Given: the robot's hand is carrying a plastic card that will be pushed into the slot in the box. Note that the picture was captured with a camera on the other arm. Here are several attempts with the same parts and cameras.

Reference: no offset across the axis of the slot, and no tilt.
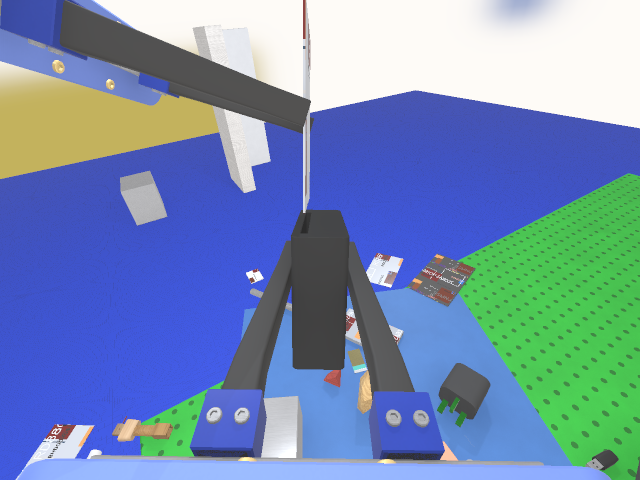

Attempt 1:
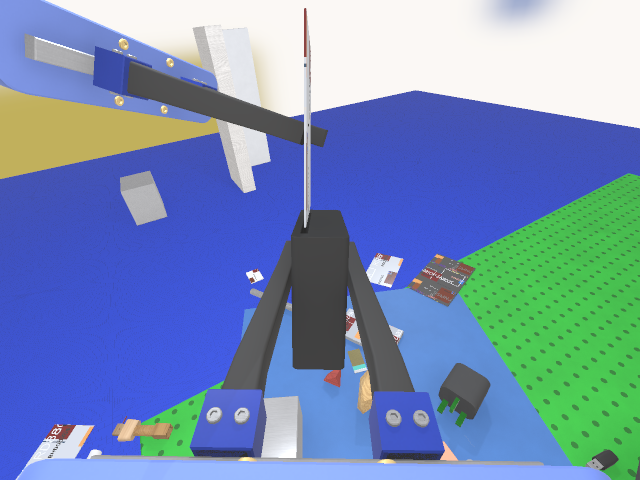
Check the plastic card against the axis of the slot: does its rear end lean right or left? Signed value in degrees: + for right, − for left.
0

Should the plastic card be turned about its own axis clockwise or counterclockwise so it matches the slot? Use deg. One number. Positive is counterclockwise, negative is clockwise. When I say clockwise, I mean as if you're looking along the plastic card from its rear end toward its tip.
0

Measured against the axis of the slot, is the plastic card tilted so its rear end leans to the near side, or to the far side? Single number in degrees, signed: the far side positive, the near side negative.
0
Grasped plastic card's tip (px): (307, 216)
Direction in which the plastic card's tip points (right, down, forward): [-0.01, 0.97, 0.26]
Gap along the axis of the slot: 3 mm

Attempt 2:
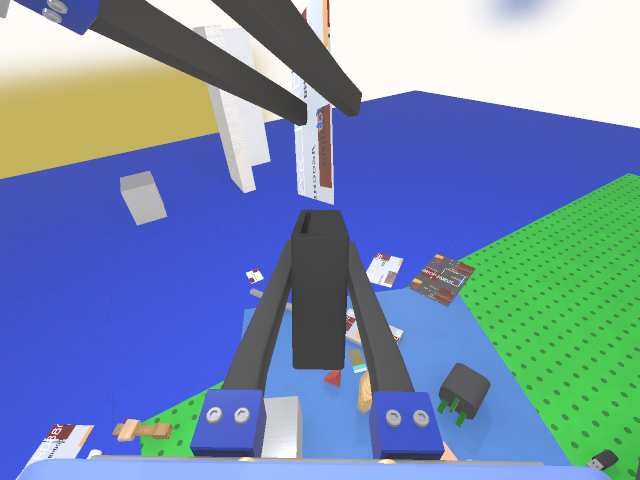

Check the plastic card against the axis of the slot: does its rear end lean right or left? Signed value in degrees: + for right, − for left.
-3

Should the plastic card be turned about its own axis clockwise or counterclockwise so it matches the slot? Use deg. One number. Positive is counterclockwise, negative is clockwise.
-21

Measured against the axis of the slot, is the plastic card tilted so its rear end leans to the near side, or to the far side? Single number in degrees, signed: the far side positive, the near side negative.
1
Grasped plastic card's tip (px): (313, 198)
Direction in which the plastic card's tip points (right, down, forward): [0.04, 0.97, 0.25]
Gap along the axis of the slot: 13 mm

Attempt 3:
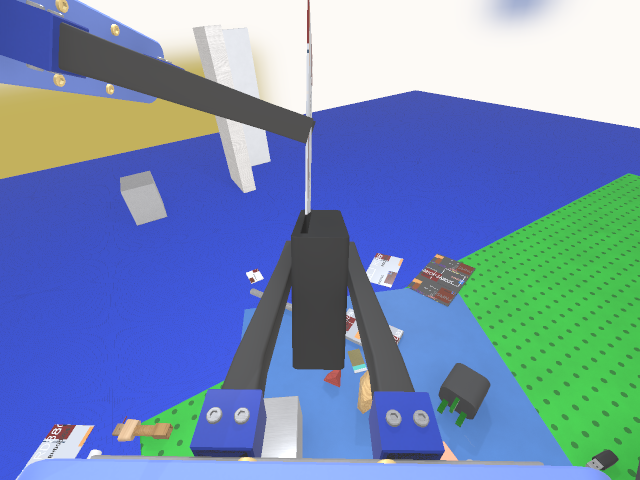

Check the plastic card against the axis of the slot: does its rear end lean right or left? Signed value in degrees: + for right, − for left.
1

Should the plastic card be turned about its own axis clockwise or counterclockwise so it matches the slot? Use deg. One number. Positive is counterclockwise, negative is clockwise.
0

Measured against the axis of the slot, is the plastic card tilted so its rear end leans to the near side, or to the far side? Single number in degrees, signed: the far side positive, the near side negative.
9
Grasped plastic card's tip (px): (308, 213)
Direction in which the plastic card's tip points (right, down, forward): [-0.02, 0.99, 0.11]
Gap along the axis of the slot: 6 mm

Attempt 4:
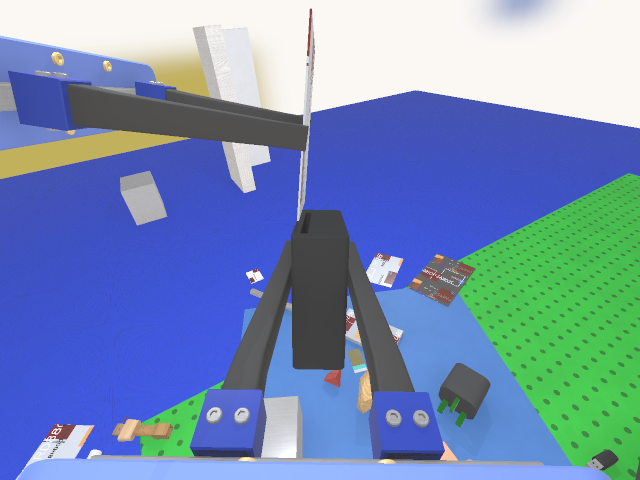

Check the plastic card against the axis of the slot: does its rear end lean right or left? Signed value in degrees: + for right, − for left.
4

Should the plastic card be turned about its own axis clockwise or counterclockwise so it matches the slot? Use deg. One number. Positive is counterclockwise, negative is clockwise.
0

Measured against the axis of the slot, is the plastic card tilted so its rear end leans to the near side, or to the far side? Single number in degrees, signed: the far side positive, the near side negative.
-2
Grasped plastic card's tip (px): (301, 209)
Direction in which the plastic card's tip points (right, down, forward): [-0.08, 0.95, 0.29]
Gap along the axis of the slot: 5 mm

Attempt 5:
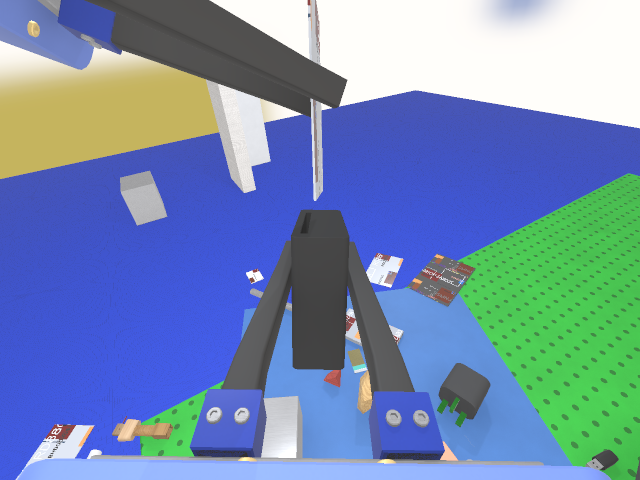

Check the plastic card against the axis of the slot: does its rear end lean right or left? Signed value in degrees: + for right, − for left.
-2

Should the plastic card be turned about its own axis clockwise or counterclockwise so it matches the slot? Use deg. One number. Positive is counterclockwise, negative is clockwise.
3

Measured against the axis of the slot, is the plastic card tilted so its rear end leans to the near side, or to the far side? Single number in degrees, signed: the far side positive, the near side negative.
2
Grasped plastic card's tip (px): (319, 195)
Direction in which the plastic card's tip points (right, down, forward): [0.03, 0.97, 0.23]
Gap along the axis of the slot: 16 mm

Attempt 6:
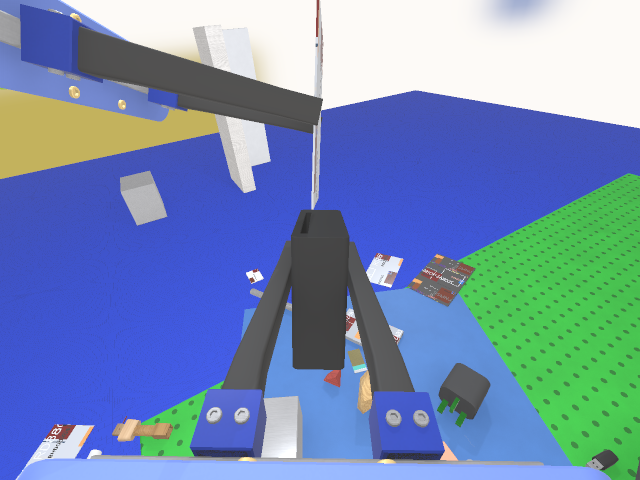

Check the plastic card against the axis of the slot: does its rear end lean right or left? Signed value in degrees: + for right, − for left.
1

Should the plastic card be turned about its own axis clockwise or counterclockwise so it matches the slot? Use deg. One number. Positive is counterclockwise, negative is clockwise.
2

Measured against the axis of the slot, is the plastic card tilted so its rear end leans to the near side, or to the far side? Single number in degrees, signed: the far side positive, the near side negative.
2
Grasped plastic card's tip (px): (315, 203)
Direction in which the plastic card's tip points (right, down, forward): [-0.03, 0.97, 0.23]
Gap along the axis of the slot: 10 mm

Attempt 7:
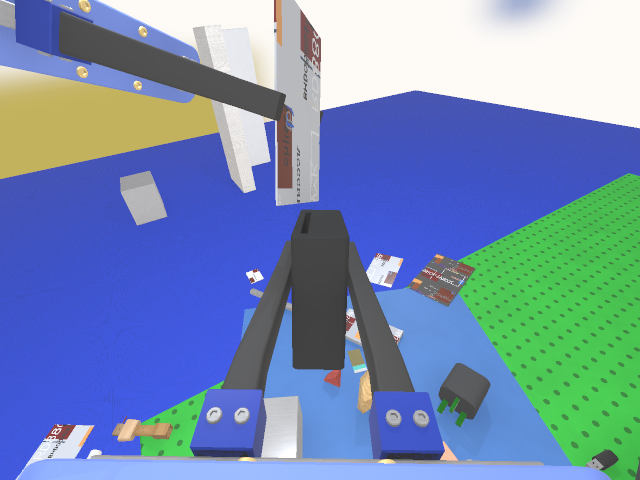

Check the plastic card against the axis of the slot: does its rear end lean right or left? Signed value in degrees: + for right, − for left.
0

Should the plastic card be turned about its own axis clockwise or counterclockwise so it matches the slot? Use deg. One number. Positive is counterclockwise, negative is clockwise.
18

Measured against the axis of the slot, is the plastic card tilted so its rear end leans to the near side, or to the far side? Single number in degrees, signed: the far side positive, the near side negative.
5
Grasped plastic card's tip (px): (300, 203)
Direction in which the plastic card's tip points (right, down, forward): [-0.01, 0.99, 0.17]
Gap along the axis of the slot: 11 mm
